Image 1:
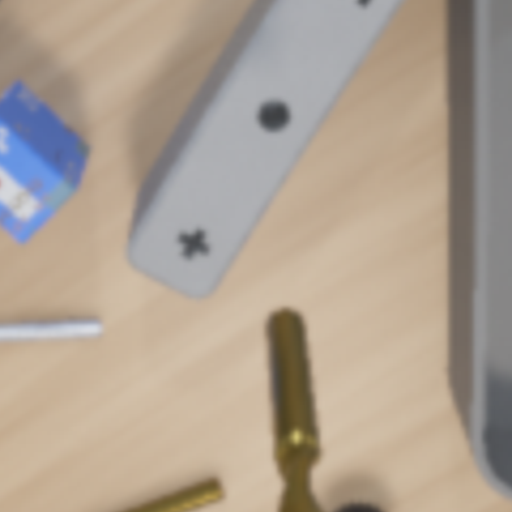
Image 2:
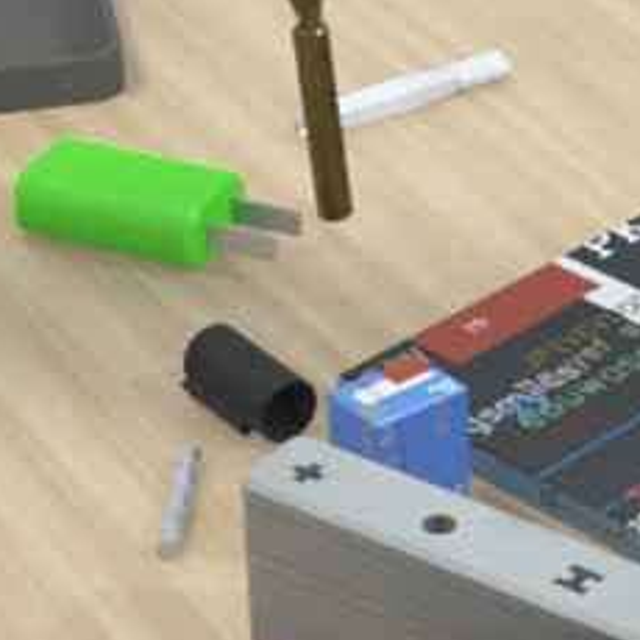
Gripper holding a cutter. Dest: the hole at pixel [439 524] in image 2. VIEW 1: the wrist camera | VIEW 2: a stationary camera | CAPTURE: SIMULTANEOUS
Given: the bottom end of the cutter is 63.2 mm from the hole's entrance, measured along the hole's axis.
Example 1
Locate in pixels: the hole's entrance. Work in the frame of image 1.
(274, 116)
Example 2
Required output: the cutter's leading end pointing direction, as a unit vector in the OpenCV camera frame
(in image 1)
[-0.03, -0.64, 0.77]
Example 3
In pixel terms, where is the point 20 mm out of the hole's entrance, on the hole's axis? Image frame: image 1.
(278, 142)
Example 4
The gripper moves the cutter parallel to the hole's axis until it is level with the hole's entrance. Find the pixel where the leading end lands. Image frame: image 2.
(347, 519)
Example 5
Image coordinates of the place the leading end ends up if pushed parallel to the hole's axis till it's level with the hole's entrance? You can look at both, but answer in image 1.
(269, 199)
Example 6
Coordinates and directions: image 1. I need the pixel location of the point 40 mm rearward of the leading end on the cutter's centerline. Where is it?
(299, 473)
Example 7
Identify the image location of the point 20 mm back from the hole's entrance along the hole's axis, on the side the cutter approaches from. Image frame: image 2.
(437, 432)
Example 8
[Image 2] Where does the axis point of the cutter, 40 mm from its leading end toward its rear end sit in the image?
(306, 4)
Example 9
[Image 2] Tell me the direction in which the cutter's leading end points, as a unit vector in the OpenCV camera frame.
[0.12, 0.84, 0.53]
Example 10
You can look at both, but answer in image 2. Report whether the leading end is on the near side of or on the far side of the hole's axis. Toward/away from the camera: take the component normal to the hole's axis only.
Far side
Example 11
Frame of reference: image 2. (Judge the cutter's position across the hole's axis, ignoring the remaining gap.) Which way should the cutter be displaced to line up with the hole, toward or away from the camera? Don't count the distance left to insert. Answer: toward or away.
toward
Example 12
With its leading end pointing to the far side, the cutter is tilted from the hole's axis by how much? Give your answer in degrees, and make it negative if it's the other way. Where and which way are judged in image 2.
-1
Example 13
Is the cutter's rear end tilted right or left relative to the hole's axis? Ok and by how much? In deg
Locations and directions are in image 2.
Left, 5°
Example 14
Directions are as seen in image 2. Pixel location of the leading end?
(335, 215)
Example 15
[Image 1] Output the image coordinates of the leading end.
(285, 324)
